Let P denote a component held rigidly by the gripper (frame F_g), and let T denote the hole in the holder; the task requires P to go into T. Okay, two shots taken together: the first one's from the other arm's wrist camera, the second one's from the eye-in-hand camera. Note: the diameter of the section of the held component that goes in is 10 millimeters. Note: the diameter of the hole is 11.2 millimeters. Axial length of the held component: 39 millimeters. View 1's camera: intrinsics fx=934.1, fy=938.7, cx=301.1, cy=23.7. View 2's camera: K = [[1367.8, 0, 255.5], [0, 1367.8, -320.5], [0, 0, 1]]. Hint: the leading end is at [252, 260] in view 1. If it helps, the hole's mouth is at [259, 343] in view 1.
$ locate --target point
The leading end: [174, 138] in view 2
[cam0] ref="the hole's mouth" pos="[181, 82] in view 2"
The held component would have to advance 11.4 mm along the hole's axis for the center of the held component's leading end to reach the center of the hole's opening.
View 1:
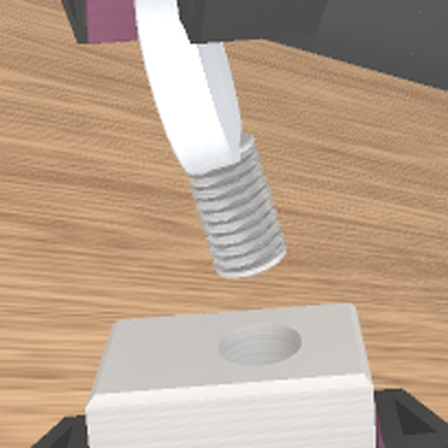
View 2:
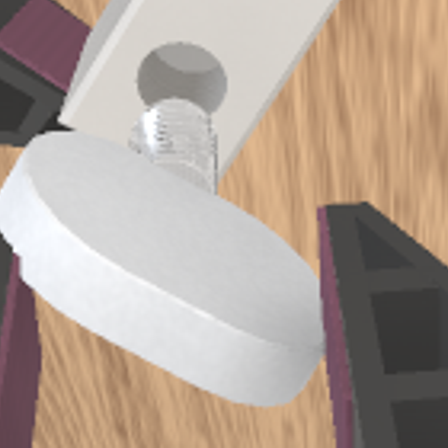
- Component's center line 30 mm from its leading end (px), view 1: [186, 43]
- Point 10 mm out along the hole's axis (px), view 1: [255, 272]
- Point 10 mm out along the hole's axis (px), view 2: [171, 131]
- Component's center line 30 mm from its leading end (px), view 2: [165, 274]
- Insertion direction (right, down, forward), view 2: [0.07, -0.27, 0.96]
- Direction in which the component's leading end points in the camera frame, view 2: [-0.03, -0.09, 1.00]
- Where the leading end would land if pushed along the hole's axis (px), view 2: [185, 82]
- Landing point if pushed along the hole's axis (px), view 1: [257, 342]
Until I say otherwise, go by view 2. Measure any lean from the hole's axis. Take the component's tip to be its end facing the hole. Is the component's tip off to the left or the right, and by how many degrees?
The left, 3°
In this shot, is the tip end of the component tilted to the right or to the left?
It's tilted to the left.
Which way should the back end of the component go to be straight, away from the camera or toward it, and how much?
Away from the camera, 12 degrees.
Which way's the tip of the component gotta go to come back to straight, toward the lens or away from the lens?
Toward
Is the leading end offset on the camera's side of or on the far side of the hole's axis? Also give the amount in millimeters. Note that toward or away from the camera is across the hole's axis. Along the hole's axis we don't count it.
Camera's side, 0.2 mm
